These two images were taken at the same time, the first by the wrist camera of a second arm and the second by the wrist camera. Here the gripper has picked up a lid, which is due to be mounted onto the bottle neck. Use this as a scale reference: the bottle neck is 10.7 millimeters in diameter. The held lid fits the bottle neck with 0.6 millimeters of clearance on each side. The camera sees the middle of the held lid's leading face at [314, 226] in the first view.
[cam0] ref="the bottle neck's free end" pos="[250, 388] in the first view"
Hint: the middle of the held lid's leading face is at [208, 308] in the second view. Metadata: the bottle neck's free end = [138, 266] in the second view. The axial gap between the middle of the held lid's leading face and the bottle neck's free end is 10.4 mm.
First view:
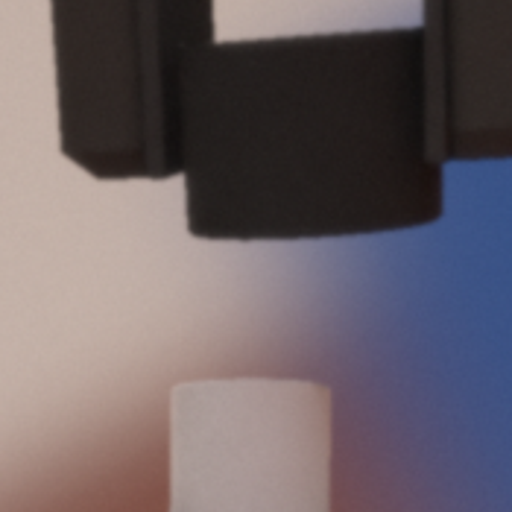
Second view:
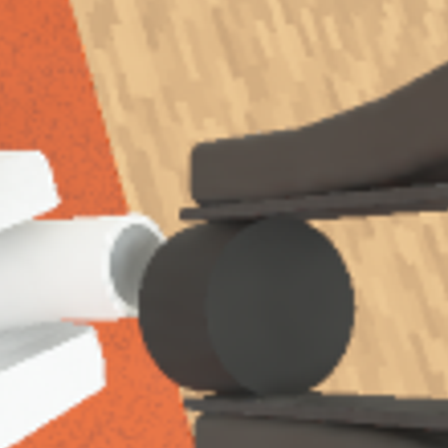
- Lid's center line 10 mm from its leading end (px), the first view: [308, 70]
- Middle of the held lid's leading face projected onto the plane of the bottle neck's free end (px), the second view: [130, 310]
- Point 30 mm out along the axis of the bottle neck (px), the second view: [383, 254]

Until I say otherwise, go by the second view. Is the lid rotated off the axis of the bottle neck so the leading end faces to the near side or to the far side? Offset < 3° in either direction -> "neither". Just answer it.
Far side

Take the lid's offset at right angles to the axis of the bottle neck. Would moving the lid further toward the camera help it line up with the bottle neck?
No
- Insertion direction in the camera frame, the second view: [-0.66, 0.01, 0.75]
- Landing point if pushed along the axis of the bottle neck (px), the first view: [312, 383]
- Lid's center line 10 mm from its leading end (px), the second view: [268, 307]
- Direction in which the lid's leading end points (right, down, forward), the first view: [0.08, 0.96, 0.28]

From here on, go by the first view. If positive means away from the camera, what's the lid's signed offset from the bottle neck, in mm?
-2 mm
